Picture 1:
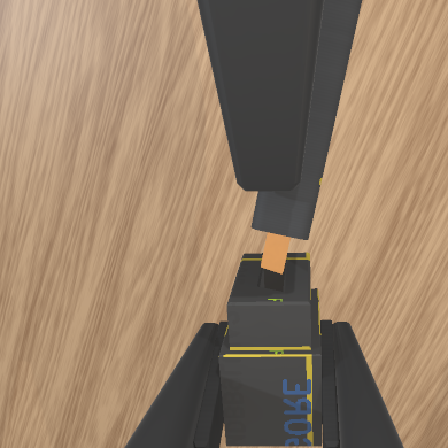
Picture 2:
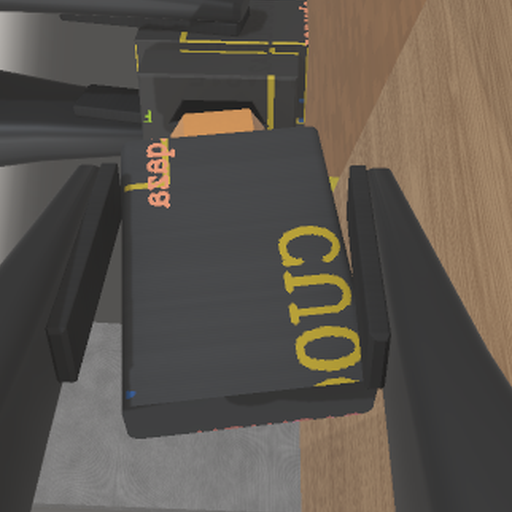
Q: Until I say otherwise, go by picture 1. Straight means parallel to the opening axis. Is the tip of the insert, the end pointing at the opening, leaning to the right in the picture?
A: No
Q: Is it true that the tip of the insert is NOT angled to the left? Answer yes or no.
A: no
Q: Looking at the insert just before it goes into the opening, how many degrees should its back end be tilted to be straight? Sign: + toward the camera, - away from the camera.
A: +8°
